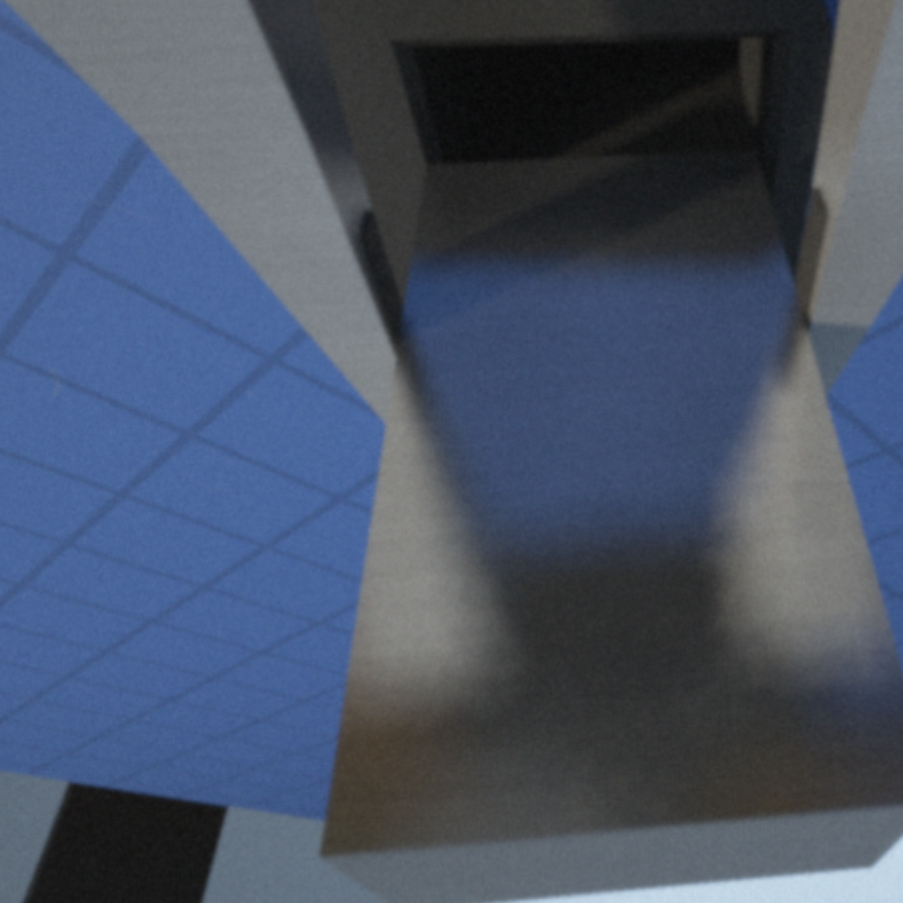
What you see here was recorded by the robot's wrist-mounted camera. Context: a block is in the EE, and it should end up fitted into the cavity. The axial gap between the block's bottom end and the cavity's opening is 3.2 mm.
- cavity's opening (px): [599, 136]
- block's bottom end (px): [597, 227]
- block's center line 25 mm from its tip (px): [604, 342]
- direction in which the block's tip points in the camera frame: [-0.08, -0.78, 0.62]
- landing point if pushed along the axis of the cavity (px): [597, 214]
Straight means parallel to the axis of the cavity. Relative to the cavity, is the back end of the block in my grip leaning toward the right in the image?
Yes
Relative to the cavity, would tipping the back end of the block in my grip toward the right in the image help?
No
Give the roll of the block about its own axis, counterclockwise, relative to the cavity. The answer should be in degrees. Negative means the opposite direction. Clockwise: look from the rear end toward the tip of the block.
-1
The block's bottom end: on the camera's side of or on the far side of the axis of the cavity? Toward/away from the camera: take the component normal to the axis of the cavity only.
far side
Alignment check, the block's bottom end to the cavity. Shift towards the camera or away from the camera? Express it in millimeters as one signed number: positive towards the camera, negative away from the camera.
14
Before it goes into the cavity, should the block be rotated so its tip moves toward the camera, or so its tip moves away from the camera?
It should be rotated so its tip moves toward the camera.
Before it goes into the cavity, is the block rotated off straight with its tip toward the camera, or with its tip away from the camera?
It's rotated with its tip away from the camera.
